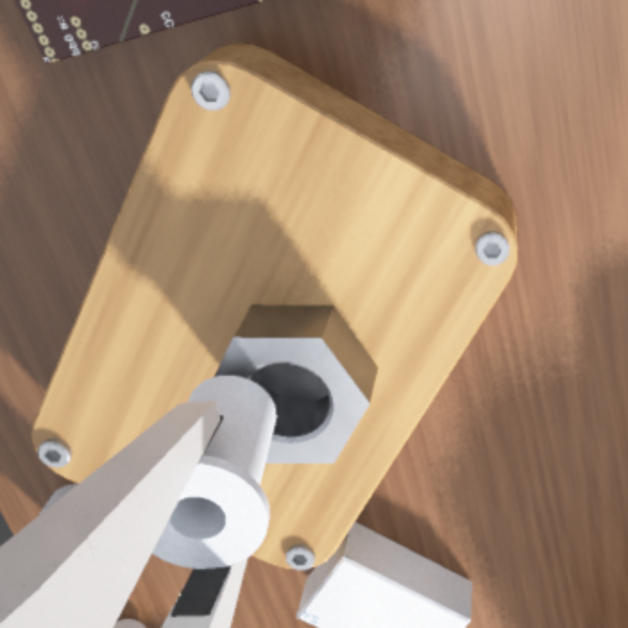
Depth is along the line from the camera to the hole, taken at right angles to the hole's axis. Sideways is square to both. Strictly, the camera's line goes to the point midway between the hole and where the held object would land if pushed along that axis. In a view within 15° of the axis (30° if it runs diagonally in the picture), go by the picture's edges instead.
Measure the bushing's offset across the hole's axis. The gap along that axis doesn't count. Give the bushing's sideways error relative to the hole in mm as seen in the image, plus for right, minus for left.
-7.1 mm
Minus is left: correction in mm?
7.1 mm
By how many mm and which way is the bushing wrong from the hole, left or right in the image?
7.1 mm left
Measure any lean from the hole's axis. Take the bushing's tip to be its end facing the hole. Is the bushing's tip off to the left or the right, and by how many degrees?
The left, 4.3°
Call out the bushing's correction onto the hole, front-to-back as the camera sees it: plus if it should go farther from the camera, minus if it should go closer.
-3.8 mm
